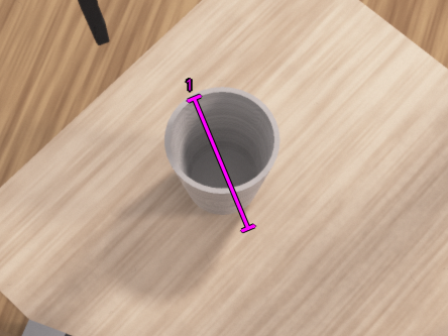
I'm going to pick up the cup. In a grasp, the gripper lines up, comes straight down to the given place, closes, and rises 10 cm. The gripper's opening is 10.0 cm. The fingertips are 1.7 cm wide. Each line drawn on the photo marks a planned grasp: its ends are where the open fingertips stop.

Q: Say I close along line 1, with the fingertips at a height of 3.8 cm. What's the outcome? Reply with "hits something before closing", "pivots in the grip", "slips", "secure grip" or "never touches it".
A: secure grip
